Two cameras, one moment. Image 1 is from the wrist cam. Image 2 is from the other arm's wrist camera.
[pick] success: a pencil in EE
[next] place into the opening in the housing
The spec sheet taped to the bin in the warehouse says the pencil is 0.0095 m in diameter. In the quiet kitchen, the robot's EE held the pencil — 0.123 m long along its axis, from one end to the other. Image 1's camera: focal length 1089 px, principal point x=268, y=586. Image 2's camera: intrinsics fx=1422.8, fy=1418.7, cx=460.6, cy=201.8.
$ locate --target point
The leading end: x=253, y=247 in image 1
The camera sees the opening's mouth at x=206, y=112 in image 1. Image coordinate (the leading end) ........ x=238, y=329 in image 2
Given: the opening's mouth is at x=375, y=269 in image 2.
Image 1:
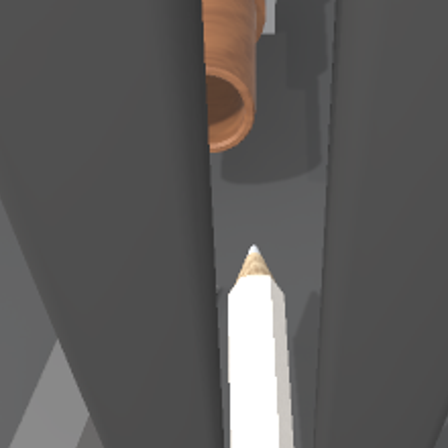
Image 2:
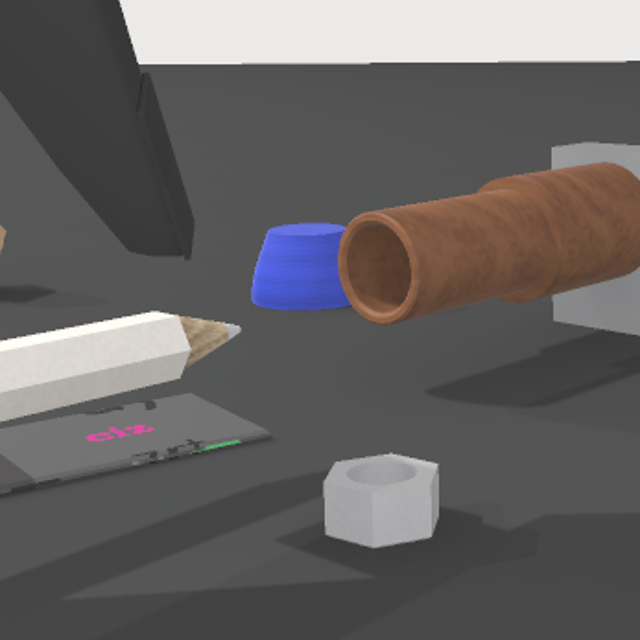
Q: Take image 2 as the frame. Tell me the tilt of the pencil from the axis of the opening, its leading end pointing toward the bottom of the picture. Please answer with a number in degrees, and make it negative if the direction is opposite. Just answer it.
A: 1
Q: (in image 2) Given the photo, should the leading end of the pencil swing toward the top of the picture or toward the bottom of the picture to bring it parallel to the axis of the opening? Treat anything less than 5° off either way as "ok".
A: ok
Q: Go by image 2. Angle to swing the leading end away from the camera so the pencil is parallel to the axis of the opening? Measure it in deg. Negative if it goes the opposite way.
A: -2
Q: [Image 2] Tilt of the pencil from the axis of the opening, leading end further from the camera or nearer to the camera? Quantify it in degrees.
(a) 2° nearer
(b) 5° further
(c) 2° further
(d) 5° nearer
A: c
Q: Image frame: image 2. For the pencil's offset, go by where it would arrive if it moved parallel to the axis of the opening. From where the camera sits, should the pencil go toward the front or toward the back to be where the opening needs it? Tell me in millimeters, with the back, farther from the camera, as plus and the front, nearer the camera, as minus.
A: +8.3 mm
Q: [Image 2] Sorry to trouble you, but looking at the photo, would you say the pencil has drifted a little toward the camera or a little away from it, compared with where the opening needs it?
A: toward
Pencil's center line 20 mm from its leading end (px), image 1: x=257, y=328
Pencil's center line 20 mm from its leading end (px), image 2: x=117, y=355
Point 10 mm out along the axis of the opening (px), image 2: x=329, y=278
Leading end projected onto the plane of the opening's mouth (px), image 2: x=417, y=287
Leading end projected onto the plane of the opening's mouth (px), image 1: x=255, y=121
